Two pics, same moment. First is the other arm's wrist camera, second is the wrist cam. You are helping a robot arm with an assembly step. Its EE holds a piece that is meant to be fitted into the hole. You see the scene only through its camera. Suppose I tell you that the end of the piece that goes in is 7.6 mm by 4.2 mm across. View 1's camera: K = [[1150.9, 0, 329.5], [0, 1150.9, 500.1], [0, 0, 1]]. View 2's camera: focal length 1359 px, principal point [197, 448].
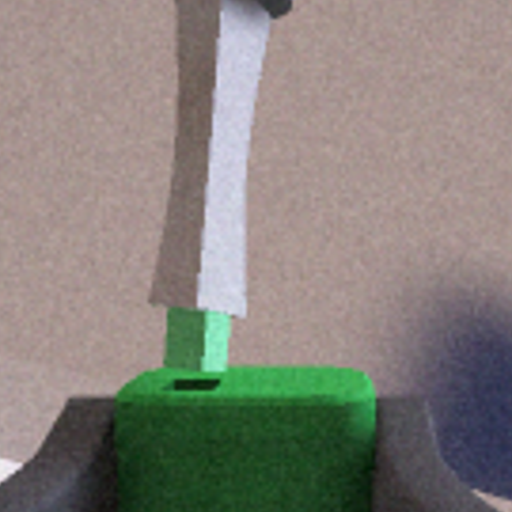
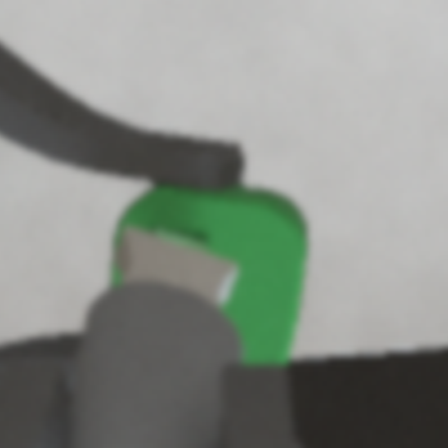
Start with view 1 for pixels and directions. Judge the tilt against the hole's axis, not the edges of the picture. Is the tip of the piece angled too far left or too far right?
Too far left
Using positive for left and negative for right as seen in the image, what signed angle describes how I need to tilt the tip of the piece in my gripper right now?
-6°
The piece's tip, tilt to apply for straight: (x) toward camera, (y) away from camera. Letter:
y
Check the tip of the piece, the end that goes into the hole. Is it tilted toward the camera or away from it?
Toward the camera
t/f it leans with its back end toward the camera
false
